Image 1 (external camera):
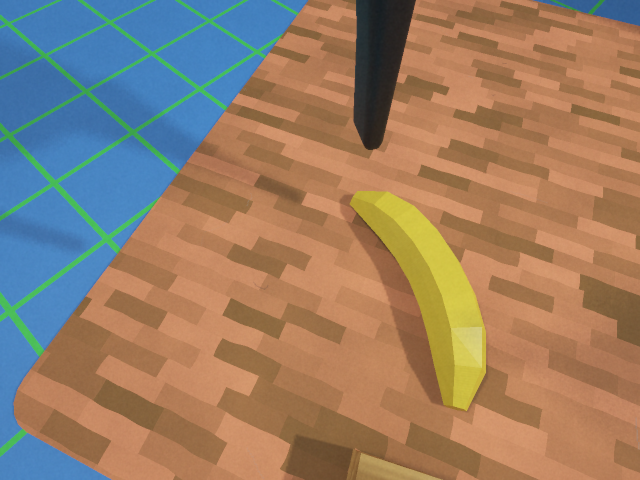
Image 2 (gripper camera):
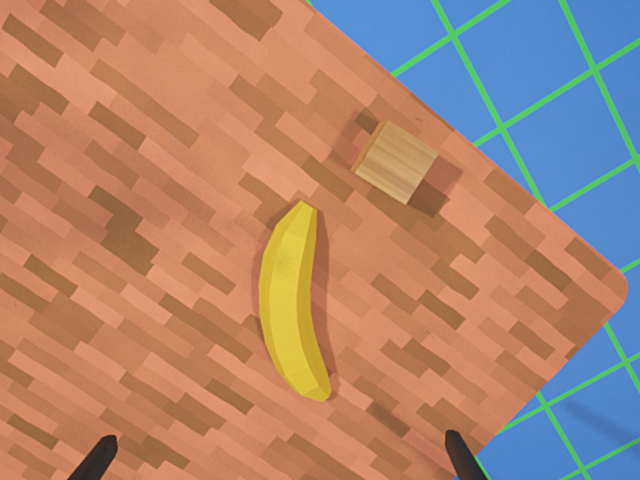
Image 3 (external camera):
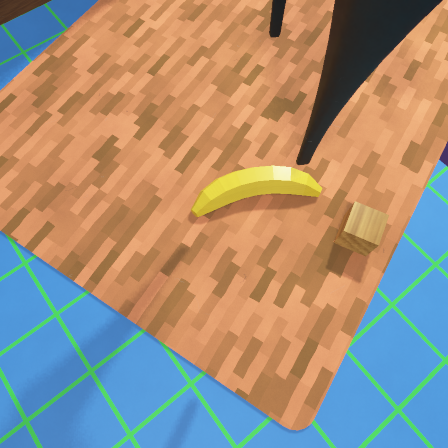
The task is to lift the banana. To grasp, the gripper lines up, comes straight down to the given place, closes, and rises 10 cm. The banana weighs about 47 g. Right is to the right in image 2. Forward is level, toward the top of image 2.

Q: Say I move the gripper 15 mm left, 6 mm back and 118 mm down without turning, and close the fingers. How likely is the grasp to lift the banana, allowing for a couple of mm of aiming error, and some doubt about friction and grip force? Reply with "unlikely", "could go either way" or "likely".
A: could go either way

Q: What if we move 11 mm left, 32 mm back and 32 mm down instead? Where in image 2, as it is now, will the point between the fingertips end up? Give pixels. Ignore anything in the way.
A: (260, 457)

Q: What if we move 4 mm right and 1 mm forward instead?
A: (296, 437)
